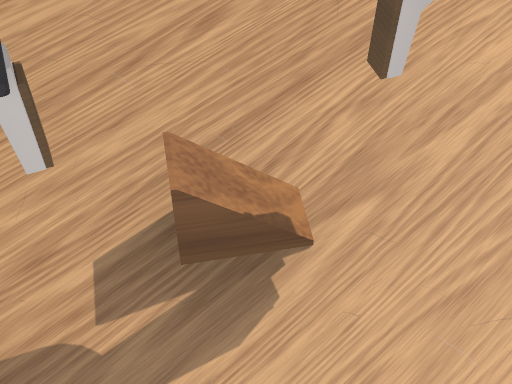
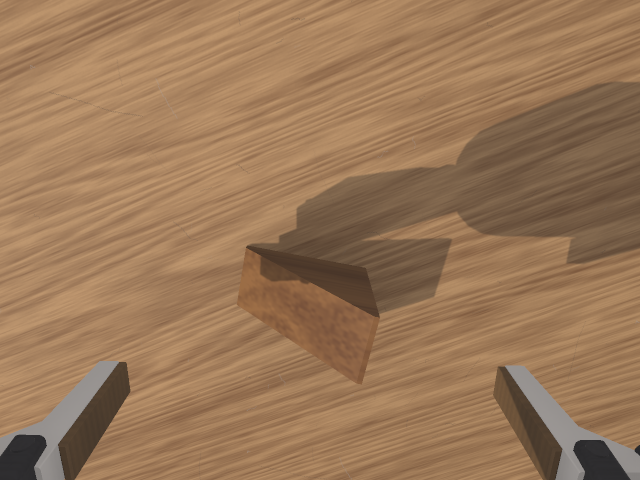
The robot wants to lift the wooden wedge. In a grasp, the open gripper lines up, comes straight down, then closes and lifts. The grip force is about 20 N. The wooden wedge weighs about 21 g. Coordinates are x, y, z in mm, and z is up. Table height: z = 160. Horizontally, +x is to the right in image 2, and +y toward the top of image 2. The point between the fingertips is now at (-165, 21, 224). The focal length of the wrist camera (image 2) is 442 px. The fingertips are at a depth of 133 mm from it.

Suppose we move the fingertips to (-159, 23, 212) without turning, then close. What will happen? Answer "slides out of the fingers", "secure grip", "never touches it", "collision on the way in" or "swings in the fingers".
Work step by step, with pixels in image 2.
Open fingertips: (162, 349) and (498, 353)
Their height above the table: 52 mm
Way in: clear.
Between the pads: nothing. They close 7 mm short of it.
Answer: never touches it

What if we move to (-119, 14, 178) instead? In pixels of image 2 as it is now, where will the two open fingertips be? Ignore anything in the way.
(290, 323) and (559, 326)

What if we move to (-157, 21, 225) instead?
(152, 378) and (519, 382)
